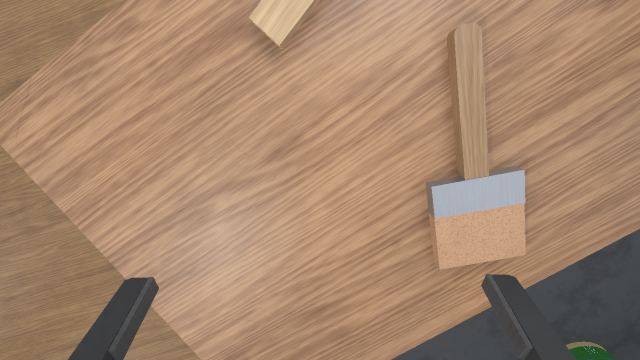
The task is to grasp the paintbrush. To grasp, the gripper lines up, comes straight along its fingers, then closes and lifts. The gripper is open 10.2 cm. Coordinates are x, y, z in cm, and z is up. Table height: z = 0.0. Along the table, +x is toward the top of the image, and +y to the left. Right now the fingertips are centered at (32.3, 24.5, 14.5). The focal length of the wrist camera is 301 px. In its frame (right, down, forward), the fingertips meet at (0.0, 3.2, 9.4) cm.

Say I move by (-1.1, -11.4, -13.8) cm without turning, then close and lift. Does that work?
Yes.

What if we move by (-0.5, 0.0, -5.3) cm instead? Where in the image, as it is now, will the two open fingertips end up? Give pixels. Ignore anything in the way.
(215, 228) and (423, 226)

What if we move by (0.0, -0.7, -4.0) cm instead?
(219, 229) and (449, 227)

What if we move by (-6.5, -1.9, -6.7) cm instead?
(265, 314) and (440, 313)

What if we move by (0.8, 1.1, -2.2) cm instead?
(155, 229) and (425, 227)

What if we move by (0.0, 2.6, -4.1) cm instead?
(145, 228) and (374, 226)

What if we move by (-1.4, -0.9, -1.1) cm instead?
(203, 300) and (487, 297)

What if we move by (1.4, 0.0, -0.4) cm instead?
(157, 234) and (482, 231)
